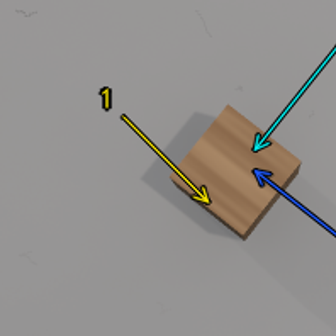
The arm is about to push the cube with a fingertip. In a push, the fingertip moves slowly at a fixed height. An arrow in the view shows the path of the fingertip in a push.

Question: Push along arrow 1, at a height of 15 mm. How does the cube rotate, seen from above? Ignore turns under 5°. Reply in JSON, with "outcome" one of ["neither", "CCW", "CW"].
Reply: {"outcome": "CCW"}
